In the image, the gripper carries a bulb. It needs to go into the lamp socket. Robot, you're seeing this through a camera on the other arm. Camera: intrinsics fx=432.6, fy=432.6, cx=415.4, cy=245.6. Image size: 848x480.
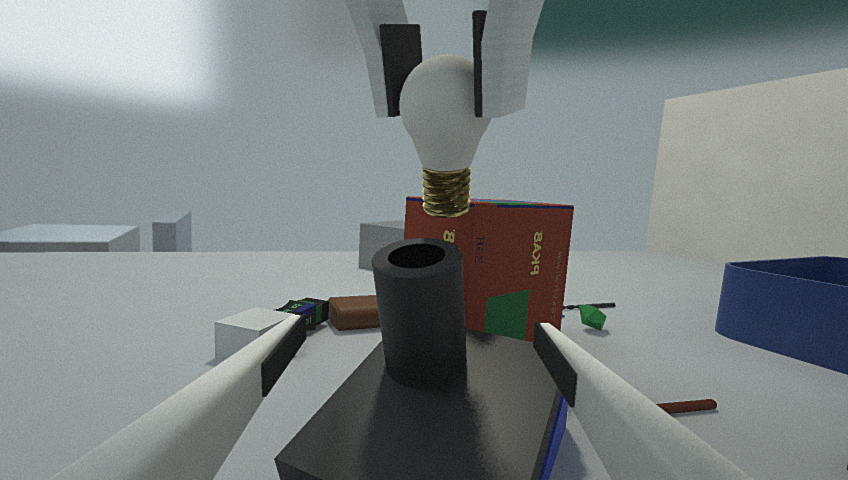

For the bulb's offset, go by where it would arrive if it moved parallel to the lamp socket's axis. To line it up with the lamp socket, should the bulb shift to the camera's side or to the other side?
the camera's side
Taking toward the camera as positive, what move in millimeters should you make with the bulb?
23.0 mm
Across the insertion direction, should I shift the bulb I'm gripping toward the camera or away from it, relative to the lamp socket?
I should shift it toward the camera.
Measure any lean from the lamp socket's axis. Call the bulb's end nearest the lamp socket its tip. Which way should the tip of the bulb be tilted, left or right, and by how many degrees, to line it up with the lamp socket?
Right, 3 degrees
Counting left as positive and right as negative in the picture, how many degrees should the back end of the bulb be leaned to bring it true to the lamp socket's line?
3°
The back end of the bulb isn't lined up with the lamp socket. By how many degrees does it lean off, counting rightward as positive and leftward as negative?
+3°
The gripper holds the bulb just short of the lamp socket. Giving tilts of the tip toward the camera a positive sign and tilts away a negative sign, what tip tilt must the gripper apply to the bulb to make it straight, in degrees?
+5°
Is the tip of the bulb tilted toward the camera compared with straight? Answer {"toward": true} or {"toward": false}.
{"toward": false}
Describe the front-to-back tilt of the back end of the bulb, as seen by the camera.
Leaning toward the camera
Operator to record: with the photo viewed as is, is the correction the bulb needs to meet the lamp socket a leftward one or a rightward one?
Leftward
